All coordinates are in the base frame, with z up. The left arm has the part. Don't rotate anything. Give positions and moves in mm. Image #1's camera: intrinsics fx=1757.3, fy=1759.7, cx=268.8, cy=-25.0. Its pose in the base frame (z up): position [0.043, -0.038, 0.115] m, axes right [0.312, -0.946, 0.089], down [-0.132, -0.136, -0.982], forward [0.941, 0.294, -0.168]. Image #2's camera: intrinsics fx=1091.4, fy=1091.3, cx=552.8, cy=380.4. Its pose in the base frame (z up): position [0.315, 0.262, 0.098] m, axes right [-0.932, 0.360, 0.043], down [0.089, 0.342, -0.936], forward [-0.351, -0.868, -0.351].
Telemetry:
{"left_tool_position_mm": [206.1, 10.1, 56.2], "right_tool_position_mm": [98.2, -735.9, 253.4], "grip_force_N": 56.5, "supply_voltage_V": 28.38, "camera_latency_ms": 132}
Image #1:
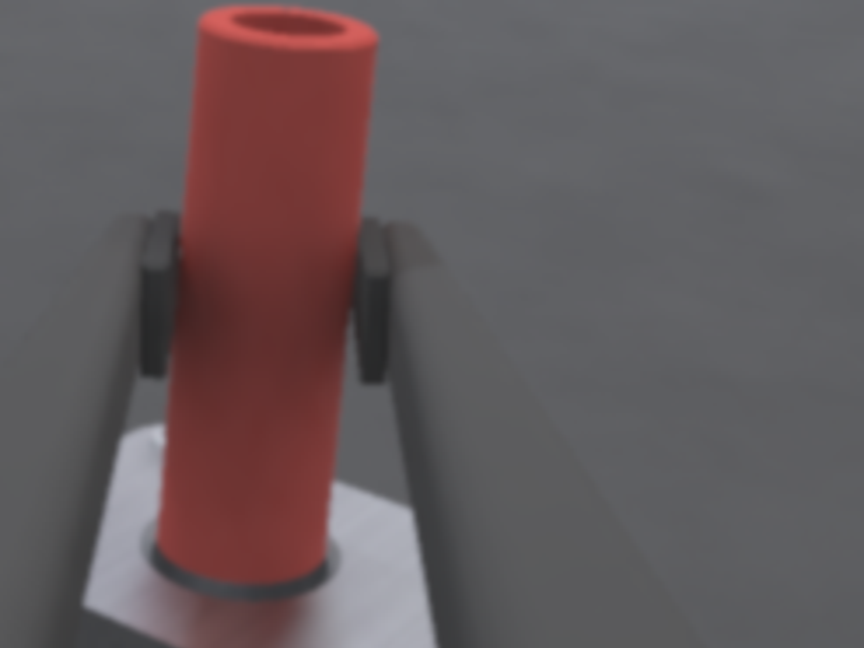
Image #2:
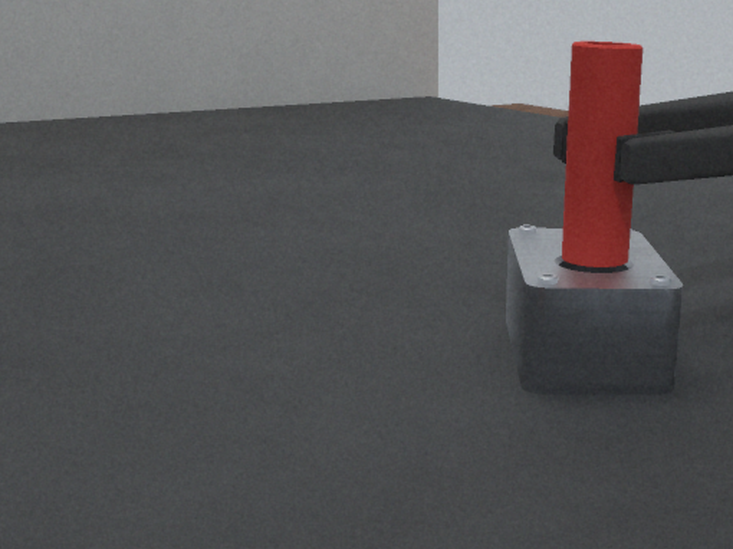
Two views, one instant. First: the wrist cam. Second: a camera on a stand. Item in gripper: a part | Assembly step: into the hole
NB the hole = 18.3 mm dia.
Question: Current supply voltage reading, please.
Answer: 28.38 V
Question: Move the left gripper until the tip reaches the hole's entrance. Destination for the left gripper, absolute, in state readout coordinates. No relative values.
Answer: [206.3, 10.2, 55.1]
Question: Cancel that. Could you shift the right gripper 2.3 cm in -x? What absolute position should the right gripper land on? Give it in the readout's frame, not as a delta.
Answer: [75.2, -735.9, 253.4]
